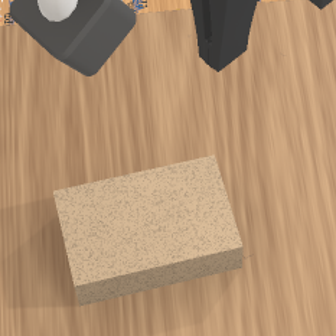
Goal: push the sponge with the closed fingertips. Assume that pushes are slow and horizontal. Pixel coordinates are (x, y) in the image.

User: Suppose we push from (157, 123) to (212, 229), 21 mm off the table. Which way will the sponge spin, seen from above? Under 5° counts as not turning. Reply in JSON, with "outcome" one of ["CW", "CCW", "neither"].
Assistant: {"outcome": "CW"}
